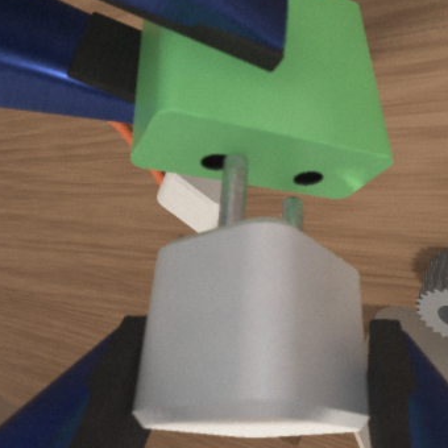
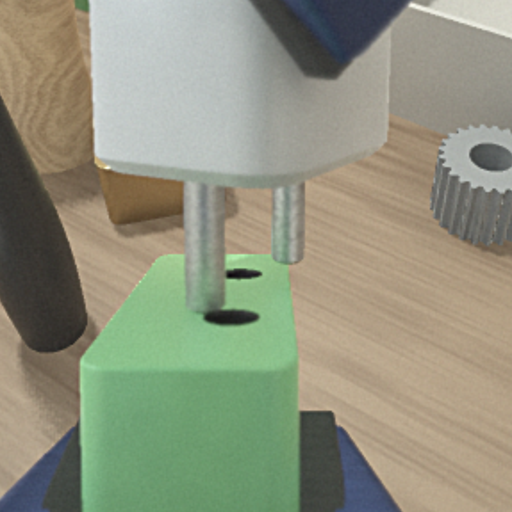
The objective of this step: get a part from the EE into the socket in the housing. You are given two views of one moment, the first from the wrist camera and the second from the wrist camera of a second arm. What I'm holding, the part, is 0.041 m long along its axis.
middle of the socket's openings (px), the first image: (265, 170)
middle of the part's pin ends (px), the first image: (266, 180)
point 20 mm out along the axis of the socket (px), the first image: (272, 277)
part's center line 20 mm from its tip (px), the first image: (263, 285)
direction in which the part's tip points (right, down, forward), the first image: [-0.01, -0.82, 0.57]
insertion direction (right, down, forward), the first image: [-0.10, -0.84, 0.53]
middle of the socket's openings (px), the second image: (236, 293)
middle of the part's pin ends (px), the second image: (250, 282)
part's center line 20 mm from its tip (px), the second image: (250, 117)
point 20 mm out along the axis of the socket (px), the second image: (235, 125)
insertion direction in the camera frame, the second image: [0.00, 1.00, 0.06]
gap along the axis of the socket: 1.1 mm
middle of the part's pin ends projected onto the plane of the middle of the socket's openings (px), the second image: (250, 290)
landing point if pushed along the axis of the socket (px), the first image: (266, 175)

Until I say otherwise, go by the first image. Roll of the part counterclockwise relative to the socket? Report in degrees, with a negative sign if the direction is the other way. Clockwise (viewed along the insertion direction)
-29

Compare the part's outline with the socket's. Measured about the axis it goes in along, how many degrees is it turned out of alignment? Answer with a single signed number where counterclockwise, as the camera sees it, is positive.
-29 degrees

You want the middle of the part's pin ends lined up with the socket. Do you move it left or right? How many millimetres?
0.1 mm left

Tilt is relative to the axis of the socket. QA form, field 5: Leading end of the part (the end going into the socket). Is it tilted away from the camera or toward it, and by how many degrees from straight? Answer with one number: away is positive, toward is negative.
2°

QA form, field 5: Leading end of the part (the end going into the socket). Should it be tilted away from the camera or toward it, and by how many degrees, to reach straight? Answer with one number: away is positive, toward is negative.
-2°

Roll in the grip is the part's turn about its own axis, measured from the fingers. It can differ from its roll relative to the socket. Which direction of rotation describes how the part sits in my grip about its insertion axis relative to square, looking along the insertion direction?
Counterclockwise

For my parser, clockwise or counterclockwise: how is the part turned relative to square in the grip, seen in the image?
counterclockwise

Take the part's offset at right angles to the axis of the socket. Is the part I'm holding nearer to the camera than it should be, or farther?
It's farther than it should be.

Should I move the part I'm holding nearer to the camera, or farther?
I should move it nearer.

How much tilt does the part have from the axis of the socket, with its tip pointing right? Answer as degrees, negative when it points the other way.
5

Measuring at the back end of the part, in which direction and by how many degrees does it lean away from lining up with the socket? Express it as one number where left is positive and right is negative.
+5°
